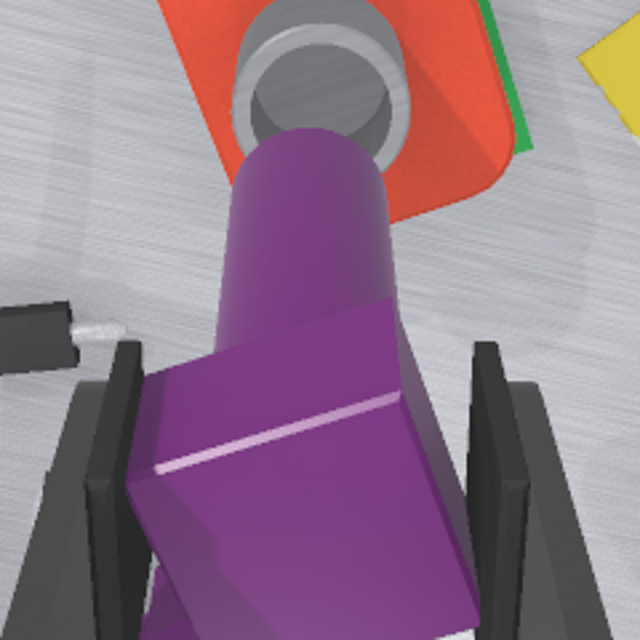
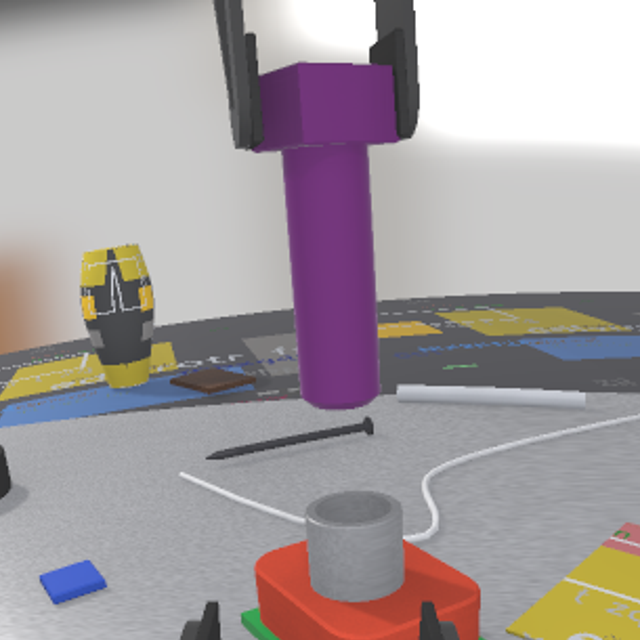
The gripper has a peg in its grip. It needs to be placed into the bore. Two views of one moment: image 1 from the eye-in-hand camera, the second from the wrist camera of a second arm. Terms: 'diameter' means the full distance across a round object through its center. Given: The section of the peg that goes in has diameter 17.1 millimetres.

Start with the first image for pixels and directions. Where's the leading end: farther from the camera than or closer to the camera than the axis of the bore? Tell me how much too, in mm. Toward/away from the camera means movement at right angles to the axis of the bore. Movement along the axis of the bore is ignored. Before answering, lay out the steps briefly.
The first image: leading end at (308,195), bore at (321,113)
The second image: leading end at (341,401), bore at (353,507)
Let g be the gap along the axis, d the offset away from the first image's camera, and s the offset to the right in the first image
s ≈ -1.5 mm
In the first image it looks 8.9 mm out along the axis: 0.31 g + 0.95 d + 0.01 s = 8.9
In the second image it looks 23.2 mm out along the axis: 0.92 g - 0.37 d + 0.08 s = 23.2
Solving: g = 25.7 mm, d = 1.0 mm
Answer: 1.0 mm farther
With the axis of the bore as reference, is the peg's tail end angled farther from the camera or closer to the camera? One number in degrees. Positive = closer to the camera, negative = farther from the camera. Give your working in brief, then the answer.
If it were straight, the peg would be seen about 21° from end-on
It's seen about 22° from end-on
Its tail end leans 22 - 21 = 1° farther from the camera, so its leading end points closer to the camera
Answer: -1
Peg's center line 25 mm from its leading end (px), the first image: (308,290)
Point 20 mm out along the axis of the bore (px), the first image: (322,168)
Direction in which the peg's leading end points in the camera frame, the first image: [0.00, -0.49, 0.87]
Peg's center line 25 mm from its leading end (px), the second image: (334,287)
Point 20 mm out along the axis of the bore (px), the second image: (348,424)
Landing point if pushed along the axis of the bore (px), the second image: (347,510)
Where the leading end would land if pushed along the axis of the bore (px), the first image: (308,122)
